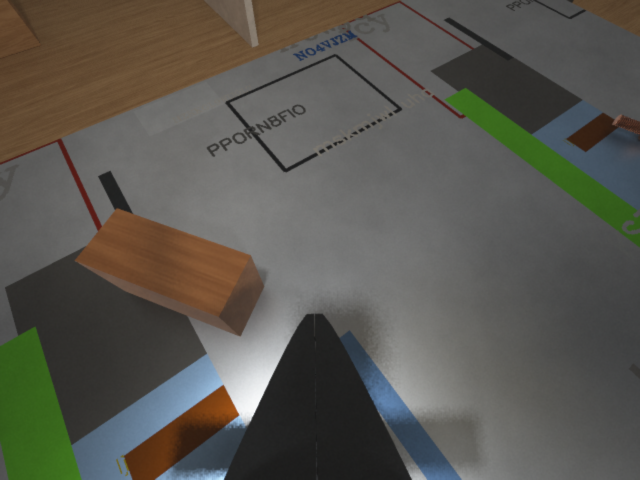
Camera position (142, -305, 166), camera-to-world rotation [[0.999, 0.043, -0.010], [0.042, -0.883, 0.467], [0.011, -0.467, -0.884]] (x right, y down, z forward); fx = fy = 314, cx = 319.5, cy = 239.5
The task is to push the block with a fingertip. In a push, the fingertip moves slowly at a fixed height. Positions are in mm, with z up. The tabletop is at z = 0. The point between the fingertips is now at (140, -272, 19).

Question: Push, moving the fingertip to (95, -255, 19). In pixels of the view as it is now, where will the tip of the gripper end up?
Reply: (225, 286)

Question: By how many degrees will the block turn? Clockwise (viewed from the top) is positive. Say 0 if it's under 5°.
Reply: 0

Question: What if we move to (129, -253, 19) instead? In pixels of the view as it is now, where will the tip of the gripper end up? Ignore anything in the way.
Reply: (294, 285)

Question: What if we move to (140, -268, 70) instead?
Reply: (314, 277)
